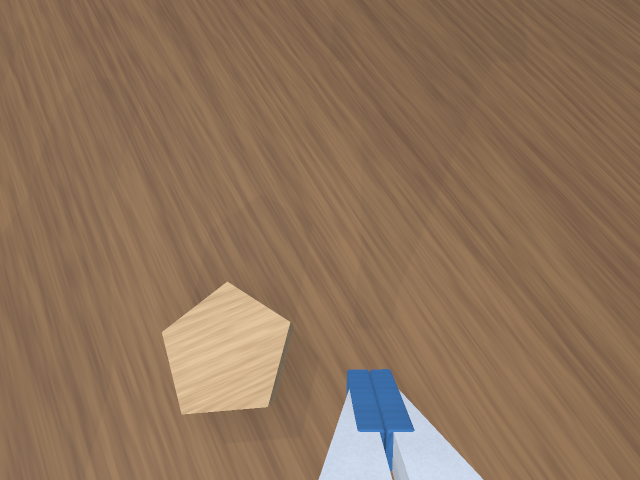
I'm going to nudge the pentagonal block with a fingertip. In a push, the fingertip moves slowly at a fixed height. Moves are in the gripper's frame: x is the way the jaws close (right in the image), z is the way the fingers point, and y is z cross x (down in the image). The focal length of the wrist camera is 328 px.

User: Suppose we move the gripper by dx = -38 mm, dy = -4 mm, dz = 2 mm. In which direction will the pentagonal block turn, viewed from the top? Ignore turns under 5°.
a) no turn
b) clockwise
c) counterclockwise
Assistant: b

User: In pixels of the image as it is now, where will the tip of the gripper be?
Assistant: (262, 372)

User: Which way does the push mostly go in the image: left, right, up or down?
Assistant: left

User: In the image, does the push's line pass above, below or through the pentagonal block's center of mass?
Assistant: Below it
